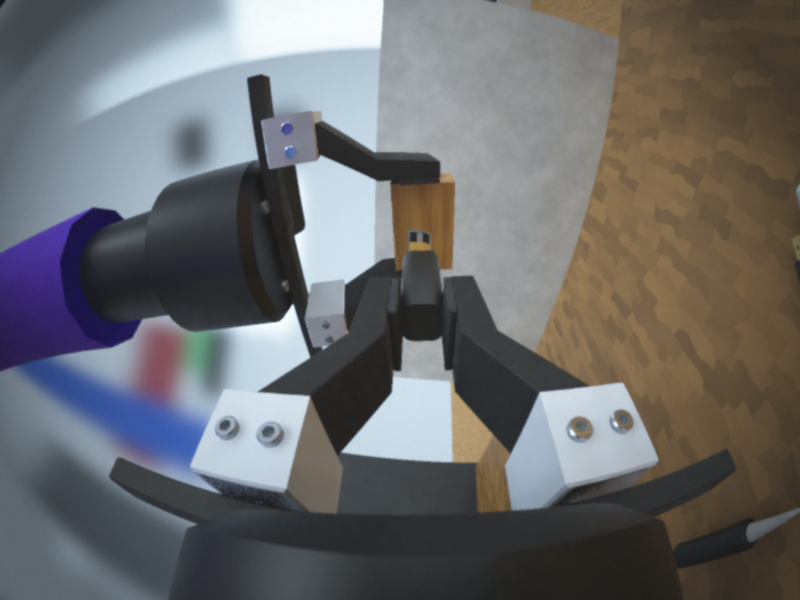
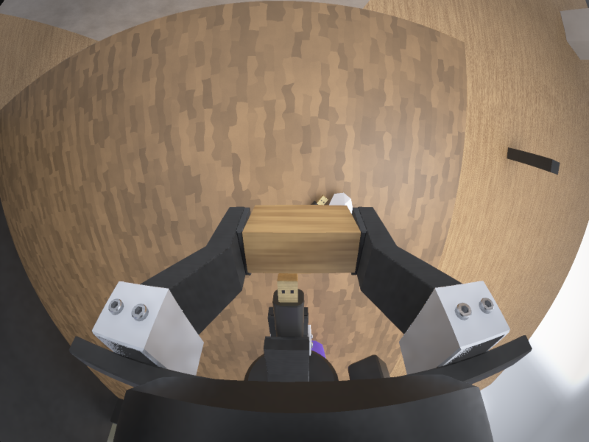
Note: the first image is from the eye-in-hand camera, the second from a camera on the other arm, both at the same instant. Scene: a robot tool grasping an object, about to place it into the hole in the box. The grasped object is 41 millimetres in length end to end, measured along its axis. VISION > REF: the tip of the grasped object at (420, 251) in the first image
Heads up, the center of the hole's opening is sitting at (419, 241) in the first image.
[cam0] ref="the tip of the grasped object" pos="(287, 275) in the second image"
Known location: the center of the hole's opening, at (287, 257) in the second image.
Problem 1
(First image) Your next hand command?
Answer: It's lined up and straight, so push it straight in.
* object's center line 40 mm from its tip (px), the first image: (422, 320)
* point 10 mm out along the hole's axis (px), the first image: (420, 252)
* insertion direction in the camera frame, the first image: [0.02, -0.59, 0.81]
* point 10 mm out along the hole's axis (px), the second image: (287, 277)
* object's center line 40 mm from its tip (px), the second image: (290, 335)
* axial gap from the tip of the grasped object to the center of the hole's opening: 8.8 mm
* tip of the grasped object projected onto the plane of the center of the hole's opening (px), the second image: (287, 257)
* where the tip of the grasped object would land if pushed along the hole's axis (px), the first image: (419, 241)
